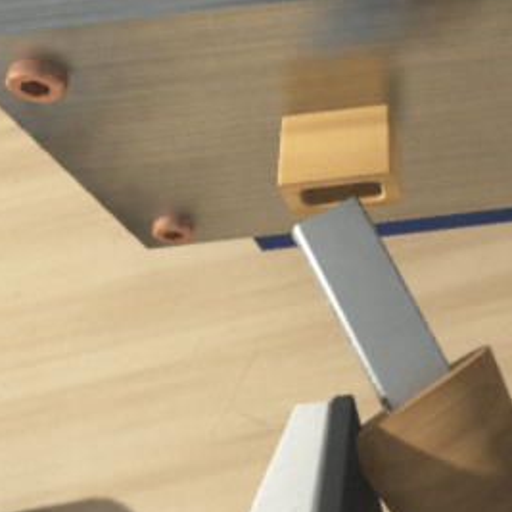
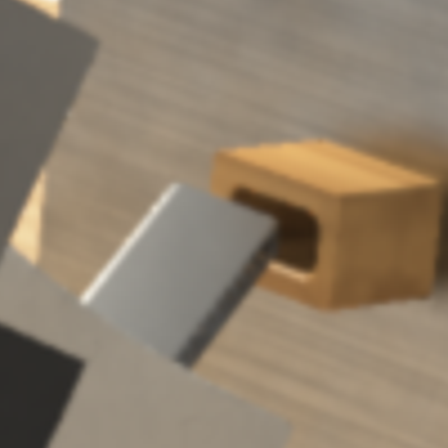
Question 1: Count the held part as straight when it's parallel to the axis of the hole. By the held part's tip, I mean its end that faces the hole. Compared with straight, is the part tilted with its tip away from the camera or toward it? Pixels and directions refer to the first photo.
It's tilted with its tip toward the camera.
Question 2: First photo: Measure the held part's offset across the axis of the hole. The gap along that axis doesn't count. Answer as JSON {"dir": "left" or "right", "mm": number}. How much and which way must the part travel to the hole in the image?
{"dir": "right", "mm": 1.6}
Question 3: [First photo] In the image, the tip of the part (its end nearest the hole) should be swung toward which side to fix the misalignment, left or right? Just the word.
right
